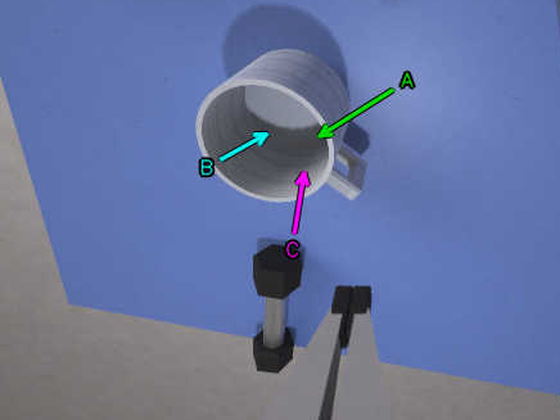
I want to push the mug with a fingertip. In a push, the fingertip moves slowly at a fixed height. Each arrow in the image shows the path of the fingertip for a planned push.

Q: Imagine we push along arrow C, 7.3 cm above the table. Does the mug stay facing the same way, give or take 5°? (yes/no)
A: no
